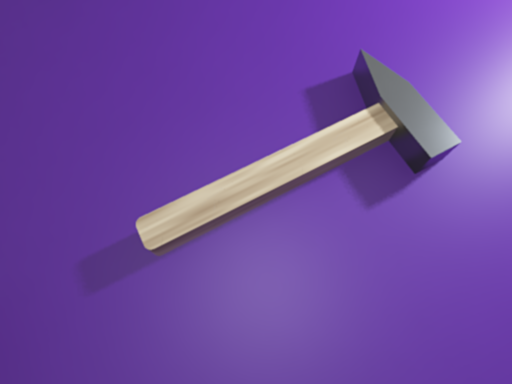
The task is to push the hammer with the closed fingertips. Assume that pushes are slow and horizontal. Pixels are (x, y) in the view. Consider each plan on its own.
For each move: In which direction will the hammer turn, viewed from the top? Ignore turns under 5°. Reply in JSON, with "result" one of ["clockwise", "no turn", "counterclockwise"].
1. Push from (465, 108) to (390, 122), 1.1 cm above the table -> {"result": "no turn"}
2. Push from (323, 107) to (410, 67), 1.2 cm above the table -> {"result": "clockwise"}
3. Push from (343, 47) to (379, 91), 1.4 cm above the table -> {"result": "clockwise"}
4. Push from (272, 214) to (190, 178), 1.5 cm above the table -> {"result": "clockwise"}
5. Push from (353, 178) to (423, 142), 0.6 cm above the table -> {"result": "counterclockwise"}
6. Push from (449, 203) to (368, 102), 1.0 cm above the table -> {"result": "no turn"}
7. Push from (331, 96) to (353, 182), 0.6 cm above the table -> {"result": "counterclockwise"}
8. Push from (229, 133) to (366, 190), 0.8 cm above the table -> {"result": "counterclockwise"}
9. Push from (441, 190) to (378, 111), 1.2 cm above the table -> {"result": "no turn"}
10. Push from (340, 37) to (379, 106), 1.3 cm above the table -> {"result": "no turn"}
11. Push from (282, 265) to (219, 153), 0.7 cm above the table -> {"result": "clockwise"}
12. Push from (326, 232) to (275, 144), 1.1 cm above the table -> {"result": "clockwise"}
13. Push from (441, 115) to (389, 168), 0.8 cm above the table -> {"result": "clockwise"}
